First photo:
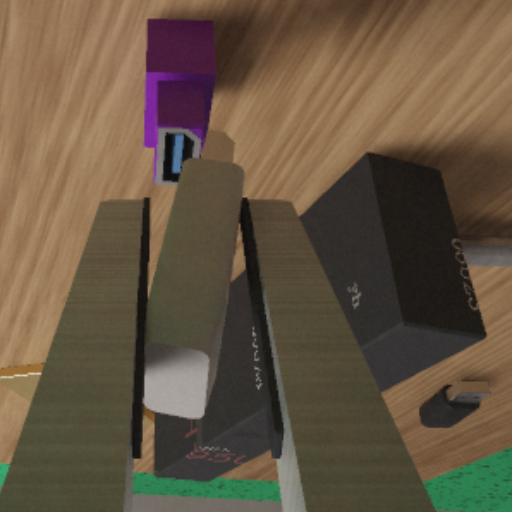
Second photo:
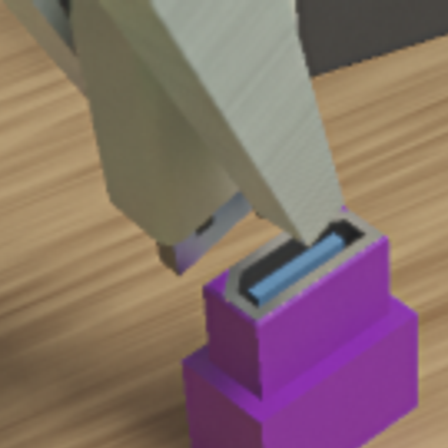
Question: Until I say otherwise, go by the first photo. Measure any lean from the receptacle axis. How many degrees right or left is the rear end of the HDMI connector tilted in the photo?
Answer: 10° left.
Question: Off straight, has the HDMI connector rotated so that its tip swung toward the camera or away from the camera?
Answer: Away from the camera
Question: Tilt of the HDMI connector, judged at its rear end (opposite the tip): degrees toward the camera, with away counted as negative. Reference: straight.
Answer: 12°
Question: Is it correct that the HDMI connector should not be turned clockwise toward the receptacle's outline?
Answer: No
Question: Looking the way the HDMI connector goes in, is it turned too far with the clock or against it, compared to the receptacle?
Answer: Against it
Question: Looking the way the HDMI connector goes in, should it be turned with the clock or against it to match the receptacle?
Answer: With it
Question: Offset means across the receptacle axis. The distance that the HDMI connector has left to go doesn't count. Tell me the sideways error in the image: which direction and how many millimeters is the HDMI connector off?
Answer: Right, 7 mm
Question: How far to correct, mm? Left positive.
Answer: 7 mm
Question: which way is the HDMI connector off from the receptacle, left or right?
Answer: right
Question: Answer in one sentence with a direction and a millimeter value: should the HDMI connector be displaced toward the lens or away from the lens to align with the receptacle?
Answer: It should be displaced 4 mm away from the lens.
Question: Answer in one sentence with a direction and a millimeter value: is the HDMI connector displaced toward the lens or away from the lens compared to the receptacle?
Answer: It is displaced 4 mm toward the lens.
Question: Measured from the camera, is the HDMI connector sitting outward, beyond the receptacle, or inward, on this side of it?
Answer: Inward
